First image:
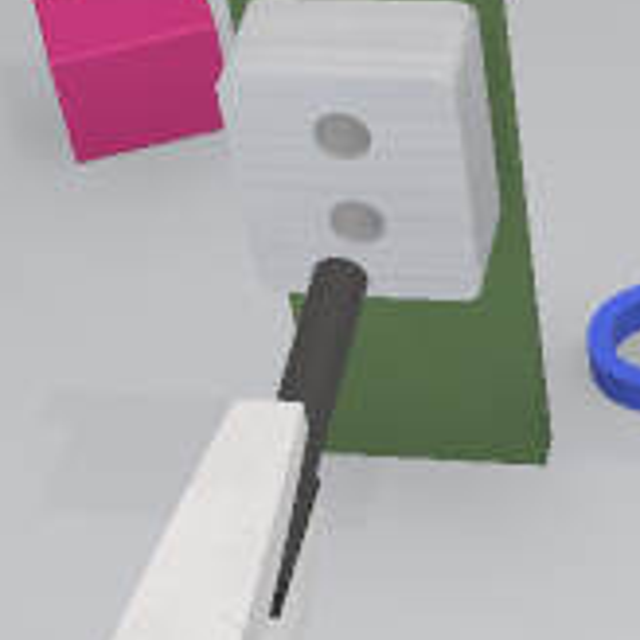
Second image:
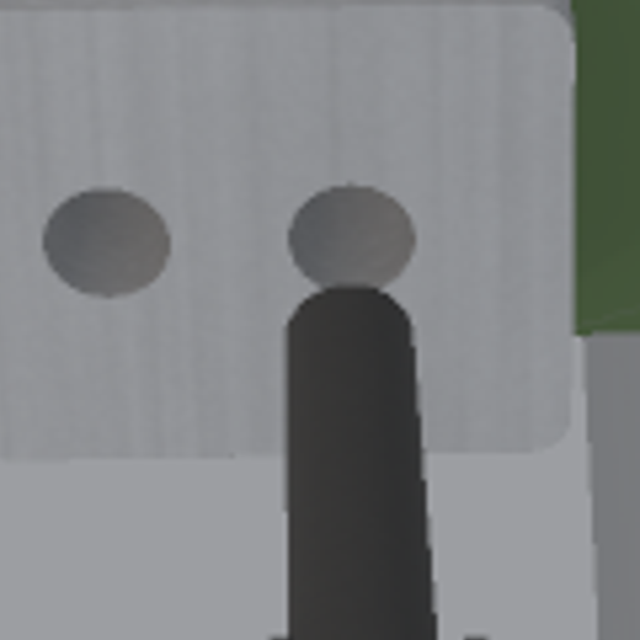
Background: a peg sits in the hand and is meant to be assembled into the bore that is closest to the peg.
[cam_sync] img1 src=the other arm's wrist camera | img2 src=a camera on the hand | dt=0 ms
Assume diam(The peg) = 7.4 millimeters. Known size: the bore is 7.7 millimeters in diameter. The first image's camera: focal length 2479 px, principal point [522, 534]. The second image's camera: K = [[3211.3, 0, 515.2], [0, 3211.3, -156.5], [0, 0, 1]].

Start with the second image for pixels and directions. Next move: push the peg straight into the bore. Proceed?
No. Swing the peg's tail end 3° left, pivoting on its tip. Then guide it straight in.
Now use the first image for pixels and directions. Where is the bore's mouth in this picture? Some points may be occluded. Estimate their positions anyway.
[357, 222]
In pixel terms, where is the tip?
[340, 277]
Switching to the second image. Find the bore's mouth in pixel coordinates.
[351, 239]
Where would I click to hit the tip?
[349, 339]
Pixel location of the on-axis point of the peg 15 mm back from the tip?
[356, 496]
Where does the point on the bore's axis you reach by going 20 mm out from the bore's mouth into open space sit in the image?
[345, 432]
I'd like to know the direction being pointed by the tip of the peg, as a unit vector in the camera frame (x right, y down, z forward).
[-0.07, -0.41, 0.91]
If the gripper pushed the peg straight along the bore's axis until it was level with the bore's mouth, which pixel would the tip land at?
[352, 239]
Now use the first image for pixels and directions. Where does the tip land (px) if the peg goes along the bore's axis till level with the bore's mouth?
[357, 223]
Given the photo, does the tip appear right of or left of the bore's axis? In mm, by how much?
0.0 mm
